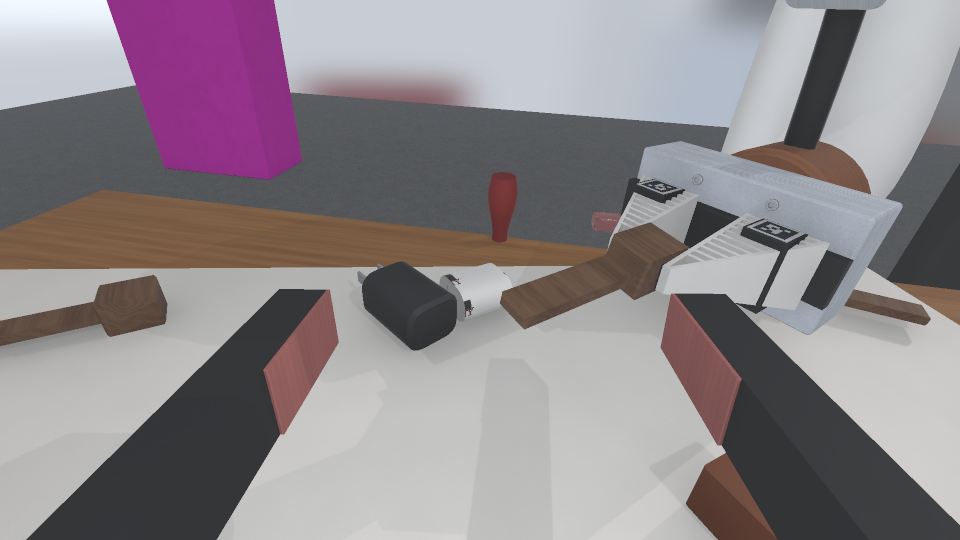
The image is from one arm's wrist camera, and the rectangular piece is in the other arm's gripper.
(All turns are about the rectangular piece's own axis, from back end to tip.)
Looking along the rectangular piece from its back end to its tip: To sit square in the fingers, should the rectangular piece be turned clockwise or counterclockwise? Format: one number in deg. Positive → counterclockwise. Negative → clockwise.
-8.7
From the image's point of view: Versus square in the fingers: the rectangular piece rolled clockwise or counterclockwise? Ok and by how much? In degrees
8.7° clockwise
